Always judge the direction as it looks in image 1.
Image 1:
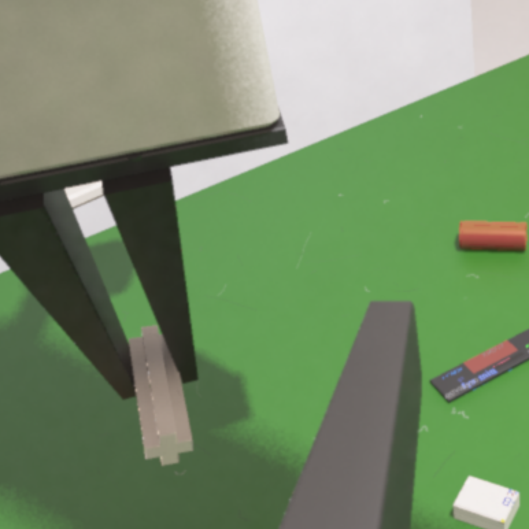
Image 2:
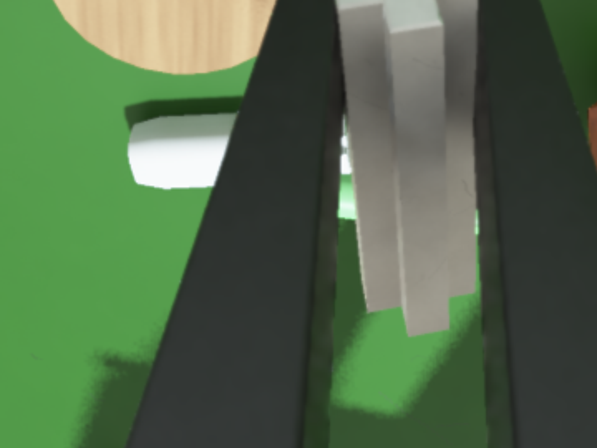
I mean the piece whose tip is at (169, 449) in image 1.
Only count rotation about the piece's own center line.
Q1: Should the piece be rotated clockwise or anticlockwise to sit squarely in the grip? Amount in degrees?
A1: anticlockwise, 11°
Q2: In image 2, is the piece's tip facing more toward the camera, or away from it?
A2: away
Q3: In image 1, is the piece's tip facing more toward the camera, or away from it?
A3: toward
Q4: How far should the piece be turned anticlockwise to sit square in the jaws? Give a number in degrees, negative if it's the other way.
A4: 11
